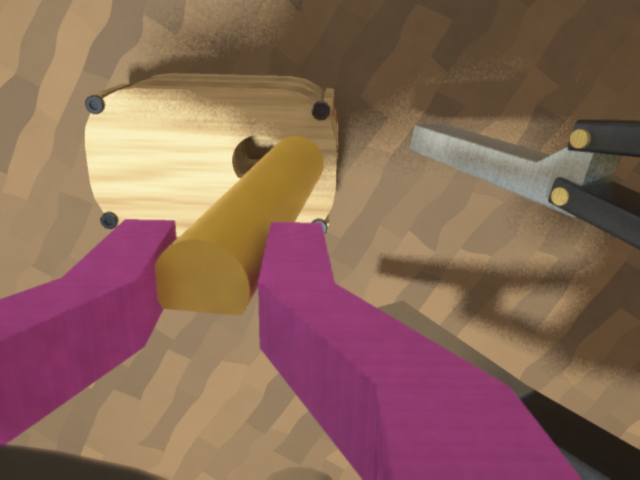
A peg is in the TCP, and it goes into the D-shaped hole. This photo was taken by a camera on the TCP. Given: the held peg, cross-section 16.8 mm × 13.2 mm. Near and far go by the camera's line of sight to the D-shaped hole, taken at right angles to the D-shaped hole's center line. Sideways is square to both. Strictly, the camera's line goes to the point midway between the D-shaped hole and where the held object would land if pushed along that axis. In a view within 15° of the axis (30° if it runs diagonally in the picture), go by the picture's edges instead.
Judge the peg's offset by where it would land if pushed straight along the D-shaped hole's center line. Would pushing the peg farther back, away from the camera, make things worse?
No
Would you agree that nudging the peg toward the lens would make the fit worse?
Yes
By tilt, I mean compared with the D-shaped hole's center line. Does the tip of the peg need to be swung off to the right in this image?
No.
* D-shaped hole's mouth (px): x=259, y=162
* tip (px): x=296, y=163
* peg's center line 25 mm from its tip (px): x=280, y=184
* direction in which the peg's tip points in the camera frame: [0.14, -0.35, 0.93]
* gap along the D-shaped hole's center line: 1.6 cm
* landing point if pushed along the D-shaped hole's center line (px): x=300, y=151
